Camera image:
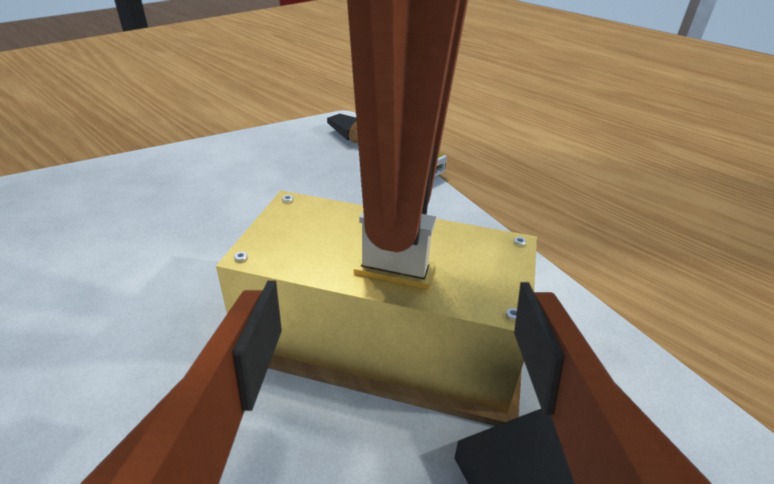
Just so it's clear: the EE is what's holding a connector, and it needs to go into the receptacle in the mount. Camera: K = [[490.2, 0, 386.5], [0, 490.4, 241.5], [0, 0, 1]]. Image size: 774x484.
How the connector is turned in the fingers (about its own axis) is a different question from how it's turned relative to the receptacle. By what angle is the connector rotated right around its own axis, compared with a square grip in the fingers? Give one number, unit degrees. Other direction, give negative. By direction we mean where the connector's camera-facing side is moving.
0
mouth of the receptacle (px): (395, 265)
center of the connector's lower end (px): (395, 265)
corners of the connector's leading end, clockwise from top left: (368, 252), (428, 264), (423, 278), (361, 265)
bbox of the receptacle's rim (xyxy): [360, 252, 429, 279]
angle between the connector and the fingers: 0°
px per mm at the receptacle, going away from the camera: 2.1
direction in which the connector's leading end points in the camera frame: [-0.04, 0.79, 0.61]
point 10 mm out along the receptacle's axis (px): (396, 239)
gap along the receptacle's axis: 0.2 mm
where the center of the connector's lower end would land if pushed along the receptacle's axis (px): (395, 265)
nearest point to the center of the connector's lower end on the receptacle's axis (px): (395, 265)
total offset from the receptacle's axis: 0.0 mm
